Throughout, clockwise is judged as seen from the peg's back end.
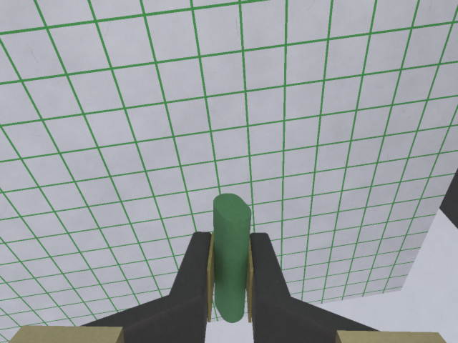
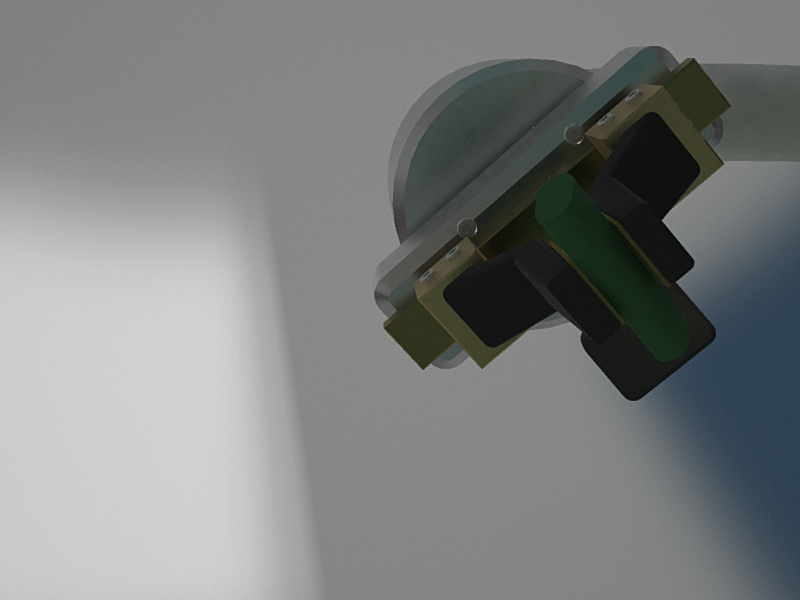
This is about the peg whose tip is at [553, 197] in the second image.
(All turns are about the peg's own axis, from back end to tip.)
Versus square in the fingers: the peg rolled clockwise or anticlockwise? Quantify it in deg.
30 degrees anticlockwise
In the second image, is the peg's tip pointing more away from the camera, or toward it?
Toward
